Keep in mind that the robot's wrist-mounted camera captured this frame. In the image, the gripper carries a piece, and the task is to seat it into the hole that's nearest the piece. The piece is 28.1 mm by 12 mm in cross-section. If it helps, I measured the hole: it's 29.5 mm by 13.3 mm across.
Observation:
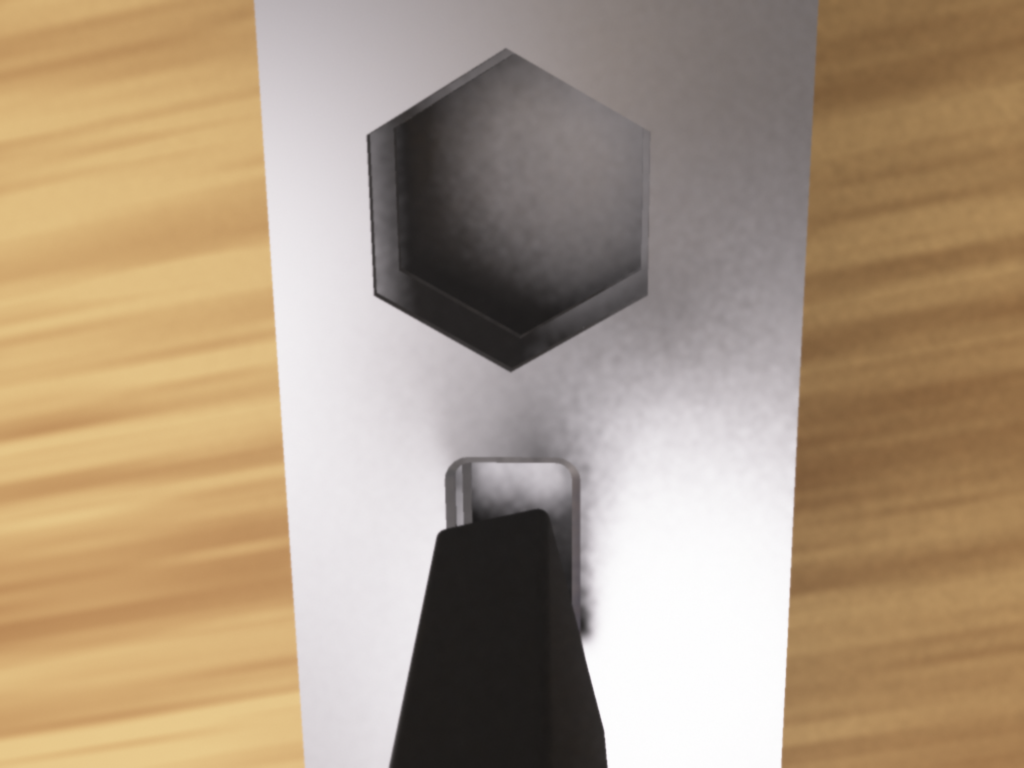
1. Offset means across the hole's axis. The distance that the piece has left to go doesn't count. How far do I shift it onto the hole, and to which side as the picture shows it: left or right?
1.7 mm to the left

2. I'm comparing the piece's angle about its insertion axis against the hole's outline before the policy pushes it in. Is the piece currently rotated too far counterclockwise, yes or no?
Yes.

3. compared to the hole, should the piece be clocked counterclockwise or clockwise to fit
clockwise

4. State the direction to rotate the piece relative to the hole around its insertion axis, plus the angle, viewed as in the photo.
clockwise, 13°

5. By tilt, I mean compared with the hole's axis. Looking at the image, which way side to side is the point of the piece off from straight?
Left

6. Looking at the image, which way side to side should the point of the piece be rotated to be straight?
Right

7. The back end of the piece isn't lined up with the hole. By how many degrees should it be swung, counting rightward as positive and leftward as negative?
-3°

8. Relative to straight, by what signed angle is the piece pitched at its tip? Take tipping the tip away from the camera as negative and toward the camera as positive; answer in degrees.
+2°
